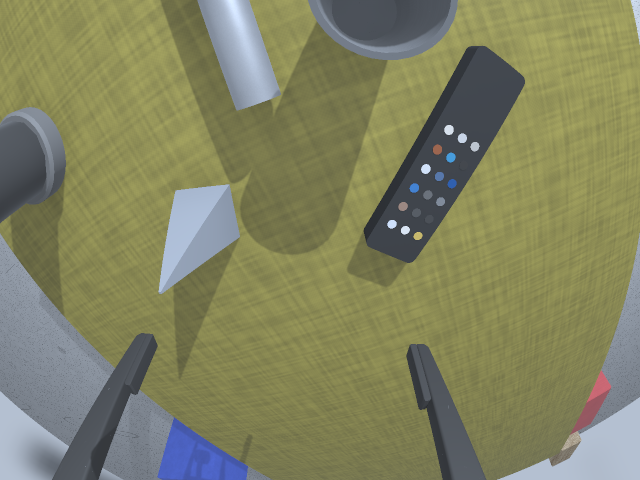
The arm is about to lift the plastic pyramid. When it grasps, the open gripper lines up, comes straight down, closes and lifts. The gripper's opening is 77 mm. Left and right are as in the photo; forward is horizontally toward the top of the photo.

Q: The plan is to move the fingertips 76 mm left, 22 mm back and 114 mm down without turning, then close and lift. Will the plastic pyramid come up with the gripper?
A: No

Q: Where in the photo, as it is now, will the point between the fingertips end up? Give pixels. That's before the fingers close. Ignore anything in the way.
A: [181, 229]

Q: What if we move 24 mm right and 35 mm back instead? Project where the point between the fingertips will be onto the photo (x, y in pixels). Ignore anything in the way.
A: [351, 408]

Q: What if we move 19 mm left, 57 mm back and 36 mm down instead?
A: [254, 366]

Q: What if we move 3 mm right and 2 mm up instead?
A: [287, 355]

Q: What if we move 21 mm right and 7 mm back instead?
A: [347, 364]
